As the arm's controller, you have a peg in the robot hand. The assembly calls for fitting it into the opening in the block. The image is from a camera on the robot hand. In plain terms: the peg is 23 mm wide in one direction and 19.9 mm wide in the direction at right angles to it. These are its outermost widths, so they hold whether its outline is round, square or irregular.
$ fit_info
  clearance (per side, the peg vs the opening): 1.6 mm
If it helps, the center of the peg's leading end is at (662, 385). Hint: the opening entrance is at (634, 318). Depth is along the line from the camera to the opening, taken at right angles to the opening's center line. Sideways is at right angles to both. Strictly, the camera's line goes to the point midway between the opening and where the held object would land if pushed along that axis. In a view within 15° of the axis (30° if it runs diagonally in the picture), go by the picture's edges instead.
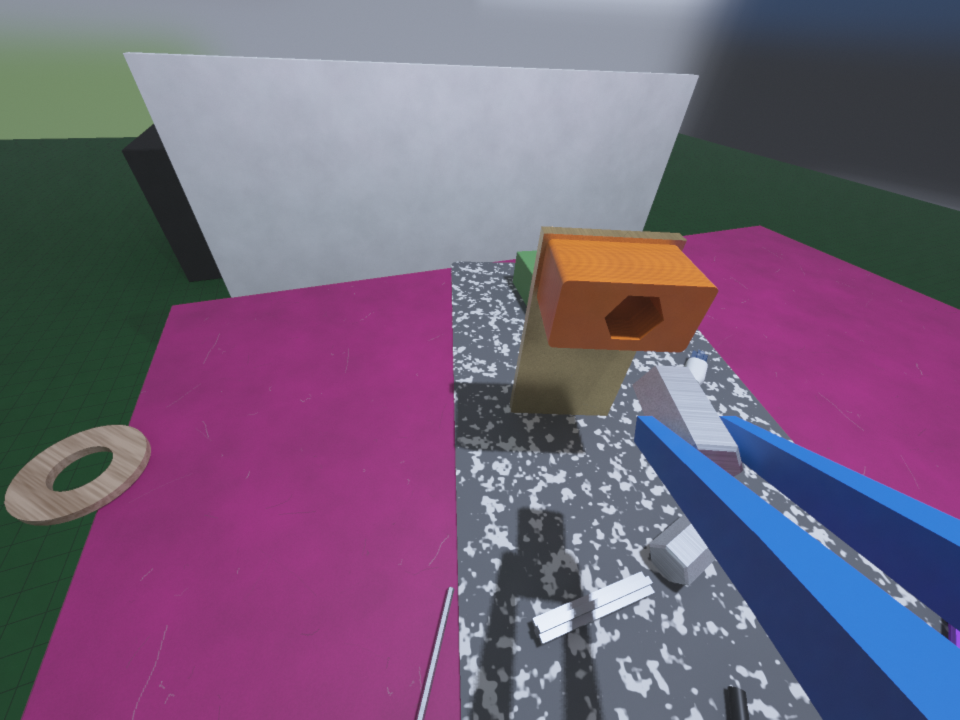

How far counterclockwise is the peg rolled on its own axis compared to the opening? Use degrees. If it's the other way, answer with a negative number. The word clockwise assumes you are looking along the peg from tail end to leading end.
+3
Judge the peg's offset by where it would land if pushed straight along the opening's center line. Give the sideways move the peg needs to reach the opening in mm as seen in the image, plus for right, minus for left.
+3 mm
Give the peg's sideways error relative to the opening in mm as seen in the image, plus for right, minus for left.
-3 mm
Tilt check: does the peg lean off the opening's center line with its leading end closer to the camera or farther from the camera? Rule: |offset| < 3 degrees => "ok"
Farther
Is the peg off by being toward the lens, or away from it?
Away from the lens, 6 mm.
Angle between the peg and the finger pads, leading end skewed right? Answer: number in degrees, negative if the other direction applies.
+5
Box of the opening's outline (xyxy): [605, 295, 663, 339]
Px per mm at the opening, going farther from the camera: 1.7
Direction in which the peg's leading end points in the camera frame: [0.09, -0.60, 0.80]
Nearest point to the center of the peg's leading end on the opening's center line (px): (664, 372)
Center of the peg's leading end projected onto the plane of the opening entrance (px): (632, 330)
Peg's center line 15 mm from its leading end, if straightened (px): (678, 415)
